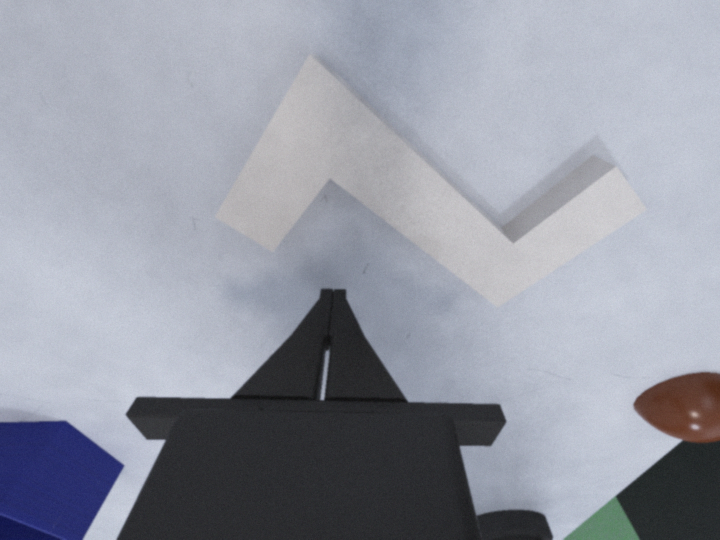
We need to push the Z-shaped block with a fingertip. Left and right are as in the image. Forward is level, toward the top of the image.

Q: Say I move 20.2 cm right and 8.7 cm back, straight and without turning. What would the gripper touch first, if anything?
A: The dome
